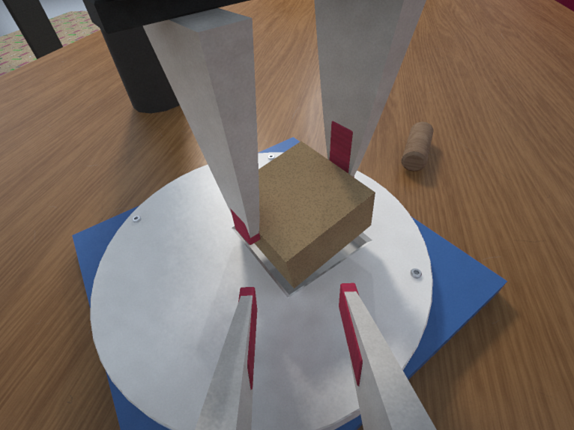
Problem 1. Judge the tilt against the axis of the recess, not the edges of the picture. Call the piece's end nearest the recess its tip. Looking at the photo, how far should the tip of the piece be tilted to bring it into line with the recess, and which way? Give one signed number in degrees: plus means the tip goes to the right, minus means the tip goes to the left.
-5°
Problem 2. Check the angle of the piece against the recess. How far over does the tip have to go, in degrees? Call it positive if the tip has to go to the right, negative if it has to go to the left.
-5°
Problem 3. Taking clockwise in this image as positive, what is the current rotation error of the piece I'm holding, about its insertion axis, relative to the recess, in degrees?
-2°
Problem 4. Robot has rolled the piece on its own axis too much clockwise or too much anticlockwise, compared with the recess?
anticlockwise
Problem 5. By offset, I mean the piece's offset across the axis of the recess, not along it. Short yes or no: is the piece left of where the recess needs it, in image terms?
No
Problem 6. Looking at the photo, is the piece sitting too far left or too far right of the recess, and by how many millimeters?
Too far right, 1.0 mm
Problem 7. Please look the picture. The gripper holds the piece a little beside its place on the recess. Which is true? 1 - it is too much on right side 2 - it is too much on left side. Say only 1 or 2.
1
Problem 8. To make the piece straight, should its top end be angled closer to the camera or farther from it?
It should be angled farther from the camera.
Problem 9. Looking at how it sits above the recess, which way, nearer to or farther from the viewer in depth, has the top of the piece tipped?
Toward the viewer
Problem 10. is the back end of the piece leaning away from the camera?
no
